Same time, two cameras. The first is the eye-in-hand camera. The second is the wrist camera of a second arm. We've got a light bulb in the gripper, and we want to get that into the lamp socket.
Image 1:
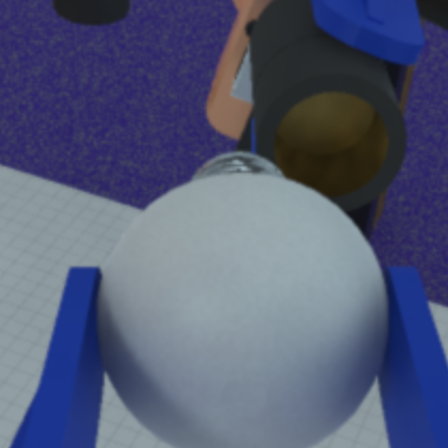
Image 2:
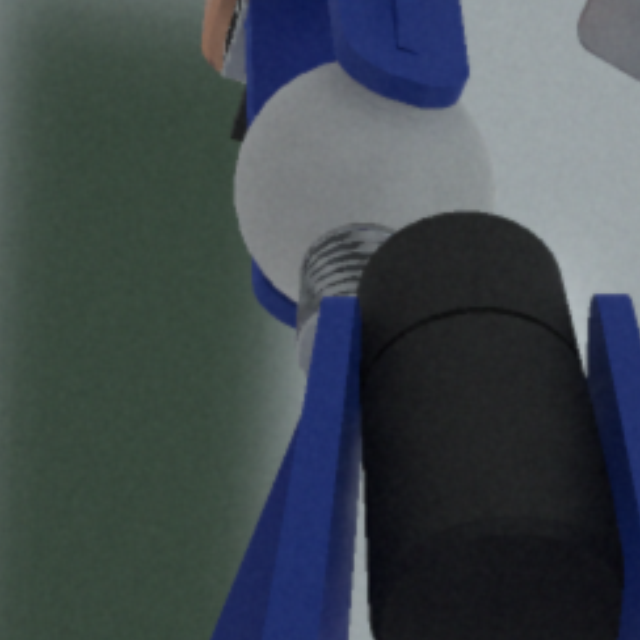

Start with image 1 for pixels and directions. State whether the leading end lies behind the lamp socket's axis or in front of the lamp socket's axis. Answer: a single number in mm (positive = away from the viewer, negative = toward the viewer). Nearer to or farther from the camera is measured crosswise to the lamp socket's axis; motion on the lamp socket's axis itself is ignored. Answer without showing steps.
+5
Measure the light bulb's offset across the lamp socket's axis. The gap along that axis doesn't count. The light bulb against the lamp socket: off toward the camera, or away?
away
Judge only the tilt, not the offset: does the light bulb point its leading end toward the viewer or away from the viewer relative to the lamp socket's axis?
Away
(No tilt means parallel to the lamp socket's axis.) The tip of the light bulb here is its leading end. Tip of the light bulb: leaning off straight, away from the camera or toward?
Away
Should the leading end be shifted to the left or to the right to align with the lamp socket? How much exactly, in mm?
Right, 15 mm
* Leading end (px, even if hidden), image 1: (238, 198)
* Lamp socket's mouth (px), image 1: (330, 146)
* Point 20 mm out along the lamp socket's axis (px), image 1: (341, 201)
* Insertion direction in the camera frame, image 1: [0.02, -0.53, 0.85]
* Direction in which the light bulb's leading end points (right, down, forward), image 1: [0.02, -0.49, 0.87]
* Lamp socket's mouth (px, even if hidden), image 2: (460, 299)
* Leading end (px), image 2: (362, 354)
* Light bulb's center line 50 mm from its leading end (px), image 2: (367, 154)
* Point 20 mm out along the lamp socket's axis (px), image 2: (447, 207)
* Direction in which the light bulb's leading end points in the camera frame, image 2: [0.04, 0.61, -0.79]
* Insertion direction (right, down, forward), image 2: [0.08, 0.63, -0.78]
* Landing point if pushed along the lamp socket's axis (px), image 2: (363, 379)
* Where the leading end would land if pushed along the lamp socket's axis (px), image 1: (238, 185)
